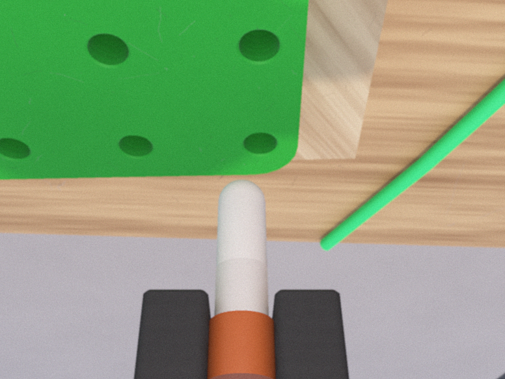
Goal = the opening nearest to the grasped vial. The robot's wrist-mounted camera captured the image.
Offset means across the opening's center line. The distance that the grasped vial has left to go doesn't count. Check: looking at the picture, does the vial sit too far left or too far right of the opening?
Too far left
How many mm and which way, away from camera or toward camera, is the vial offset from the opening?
1.7 mm away from the camera.
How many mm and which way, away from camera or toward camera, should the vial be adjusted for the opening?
1.7 mm toward the camera.
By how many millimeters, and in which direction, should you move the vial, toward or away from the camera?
1.7 mm toward the camera
